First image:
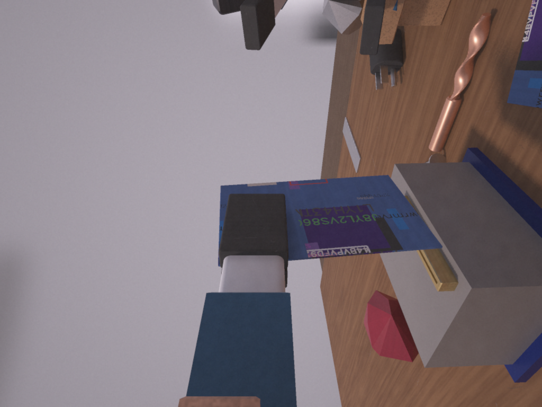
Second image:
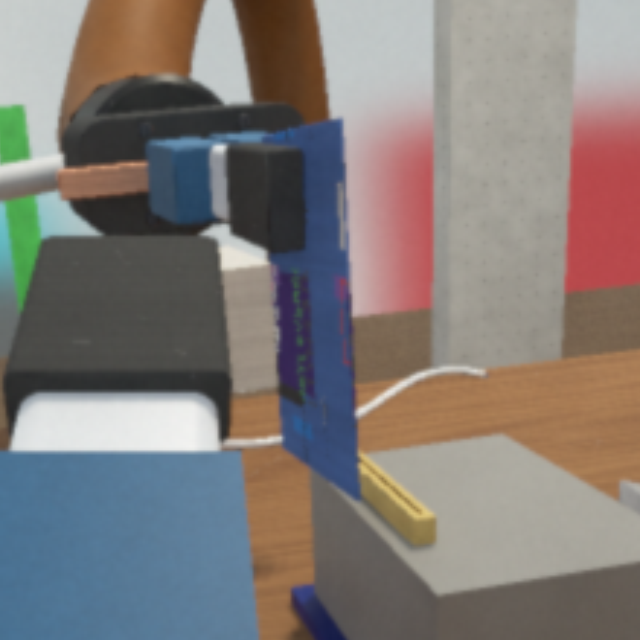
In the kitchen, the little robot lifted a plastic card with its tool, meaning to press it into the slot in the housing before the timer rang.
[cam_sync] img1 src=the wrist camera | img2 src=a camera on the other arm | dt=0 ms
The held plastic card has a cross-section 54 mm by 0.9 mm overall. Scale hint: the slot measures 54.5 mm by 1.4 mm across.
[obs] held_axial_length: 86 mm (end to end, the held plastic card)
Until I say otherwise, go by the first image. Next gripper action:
Tilt the plastic card's back end 3° toward the top of the picture and 3° away from the viewer, pivoting on its tip. Twist it 3° clockwise, as seen from its back end. Move the plastic card 14.4 mm toward the bottom of the picture and 10.3 mm away from the viewer. Then slide it straight in.

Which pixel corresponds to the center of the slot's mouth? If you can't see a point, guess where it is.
(412, 237)

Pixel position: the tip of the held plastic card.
(411, 206)

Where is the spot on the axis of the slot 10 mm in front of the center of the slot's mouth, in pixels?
(392, 238)

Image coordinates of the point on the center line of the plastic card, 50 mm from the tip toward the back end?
(302, 214)

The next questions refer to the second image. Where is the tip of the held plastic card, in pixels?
(317, 472)

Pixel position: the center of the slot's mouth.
(378, 476)

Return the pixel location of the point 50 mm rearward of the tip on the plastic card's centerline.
(306, 279)

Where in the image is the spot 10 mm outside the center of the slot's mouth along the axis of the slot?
(378, 440)

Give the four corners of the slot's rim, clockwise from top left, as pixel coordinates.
(342, 446), (347, 445), (422, 512), (417, 513)

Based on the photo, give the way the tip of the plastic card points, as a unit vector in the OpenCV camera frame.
[0.09, 0.96, 0.25]

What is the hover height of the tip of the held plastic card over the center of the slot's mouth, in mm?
4.4 mm

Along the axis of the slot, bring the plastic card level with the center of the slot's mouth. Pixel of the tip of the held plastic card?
(318, 488)

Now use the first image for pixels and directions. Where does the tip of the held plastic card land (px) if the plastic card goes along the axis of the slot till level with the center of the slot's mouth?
(421, 206)
